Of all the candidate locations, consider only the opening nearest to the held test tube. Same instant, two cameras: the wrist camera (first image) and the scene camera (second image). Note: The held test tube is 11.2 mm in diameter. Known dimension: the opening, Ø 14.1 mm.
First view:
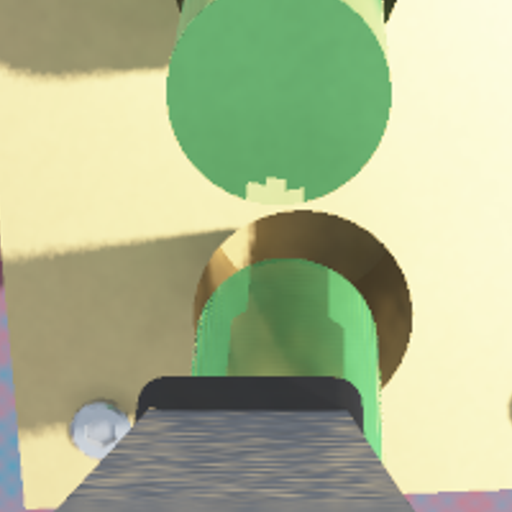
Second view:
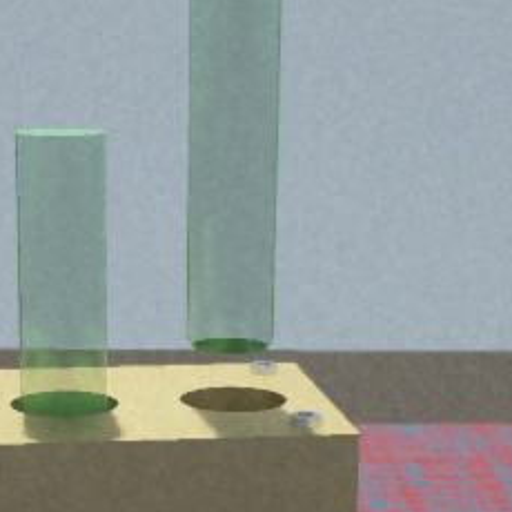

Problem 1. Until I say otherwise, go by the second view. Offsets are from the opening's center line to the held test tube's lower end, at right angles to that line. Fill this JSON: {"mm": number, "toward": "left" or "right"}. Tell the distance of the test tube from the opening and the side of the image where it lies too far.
{"mm": 0.6, "toward": "left"}
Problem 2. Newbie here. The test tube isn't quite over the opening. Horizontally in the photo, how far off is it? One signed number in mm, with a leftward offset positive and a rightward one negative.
+0.6 mm
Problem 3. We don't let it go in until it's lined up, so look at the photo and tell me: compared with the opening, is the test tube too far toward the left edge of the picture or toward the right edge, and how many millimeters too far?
Toward the left edge, 0.6 mm
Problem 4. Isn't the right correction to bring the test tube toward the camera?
No
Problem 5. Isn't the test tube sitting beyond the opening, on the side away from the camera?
No
